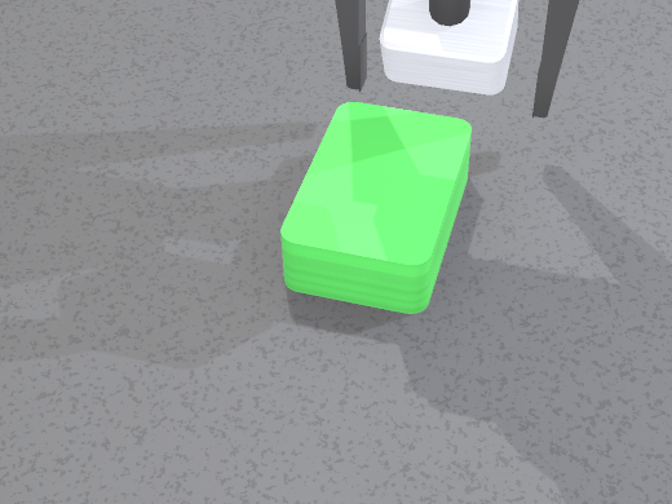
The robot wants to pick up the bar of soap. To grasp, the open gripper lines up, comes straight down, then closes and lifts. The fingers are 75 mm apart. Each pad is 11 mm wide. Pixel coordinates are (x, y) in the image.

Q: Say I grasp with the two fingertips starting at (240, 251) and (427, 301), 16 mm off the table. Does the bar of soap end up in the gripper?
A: No.
